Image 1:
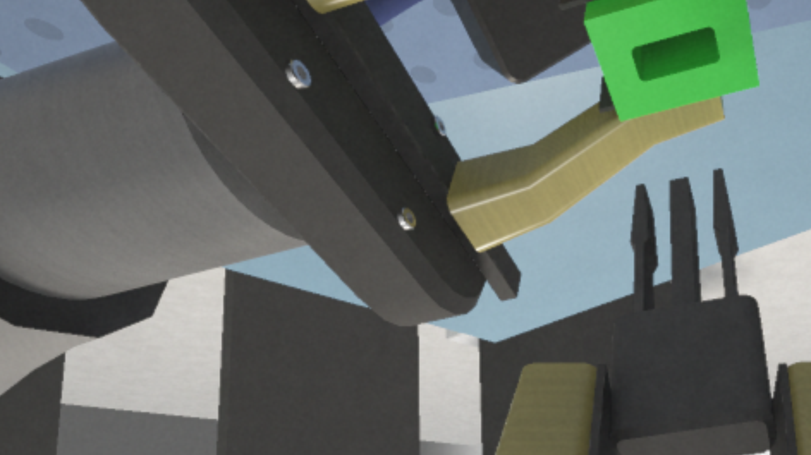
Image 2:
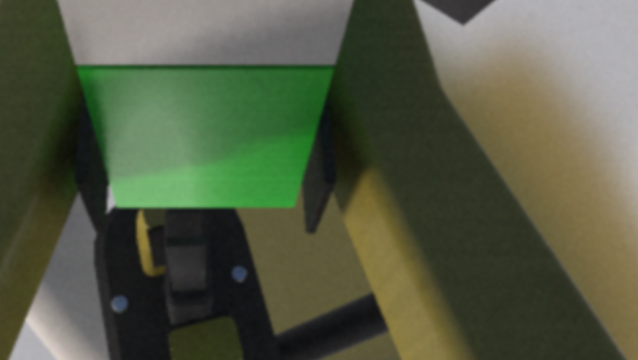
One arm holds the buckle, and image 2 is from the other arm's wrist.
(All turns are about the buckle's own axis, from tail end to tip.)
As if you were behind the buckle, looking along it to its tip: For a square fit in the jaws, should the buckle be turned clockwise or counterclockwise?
Clockwise

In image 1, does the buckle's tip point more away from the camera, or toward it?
Away

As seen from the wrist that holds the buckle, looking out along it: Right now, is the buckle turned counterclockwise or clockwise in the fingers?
Counterclockwise

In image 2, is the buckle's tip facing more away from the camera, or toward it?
Toward
